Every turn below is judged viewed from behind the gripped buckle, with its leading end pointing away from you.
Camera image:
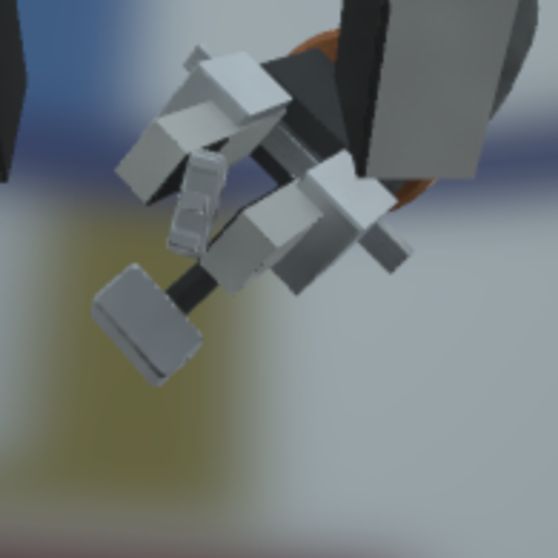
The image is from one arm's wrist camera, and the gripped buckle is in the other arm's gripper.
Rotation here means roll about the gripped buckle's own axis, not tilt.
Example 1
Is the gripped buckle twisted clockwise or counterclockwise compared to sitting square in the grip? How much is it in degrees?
Clockwise, 32°

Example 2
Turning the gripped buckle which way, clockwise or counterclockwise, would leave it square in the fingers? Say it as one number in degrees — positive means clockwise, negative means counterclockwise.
-32
